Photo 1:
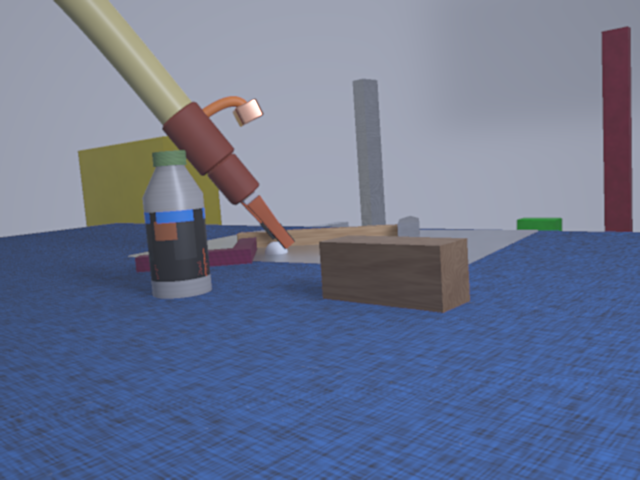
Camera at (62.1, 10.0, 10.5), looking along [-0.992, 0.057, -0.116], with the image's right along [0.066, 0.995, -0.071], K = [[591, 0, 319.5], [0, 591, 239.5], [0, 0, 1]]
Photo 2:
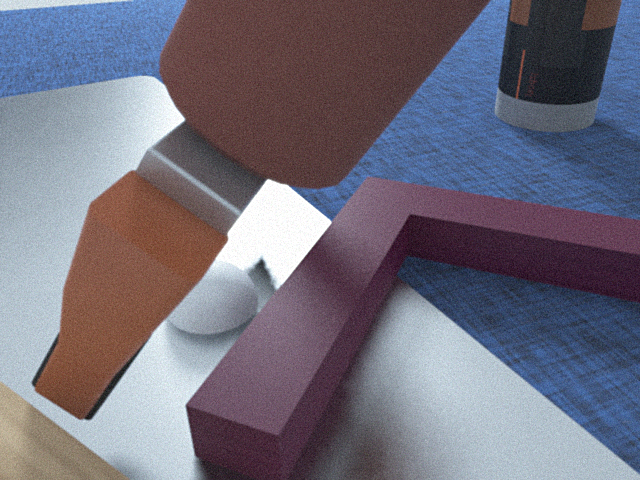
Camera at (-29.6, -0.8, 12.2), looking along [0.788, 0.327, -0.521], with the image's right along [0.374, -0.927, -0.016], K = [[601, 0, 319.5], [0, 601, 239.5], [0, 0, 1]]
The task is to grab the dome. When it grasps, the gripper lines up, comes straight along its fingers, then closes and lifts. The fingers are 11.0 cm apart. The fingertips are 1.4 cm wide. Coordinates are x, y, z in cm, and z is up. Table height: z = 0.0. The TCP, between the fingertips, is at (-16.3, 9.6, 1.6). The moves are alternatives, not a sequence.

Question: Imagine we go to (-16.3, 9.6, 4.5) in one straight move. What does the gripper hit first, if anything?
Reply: Nothing

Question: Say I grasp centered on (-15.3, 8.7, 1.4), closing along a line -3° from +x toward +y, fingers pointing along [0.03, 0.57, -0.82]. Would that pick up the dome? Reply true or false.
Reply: false

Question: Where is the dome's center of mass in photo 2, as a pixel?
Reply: (211, 290)
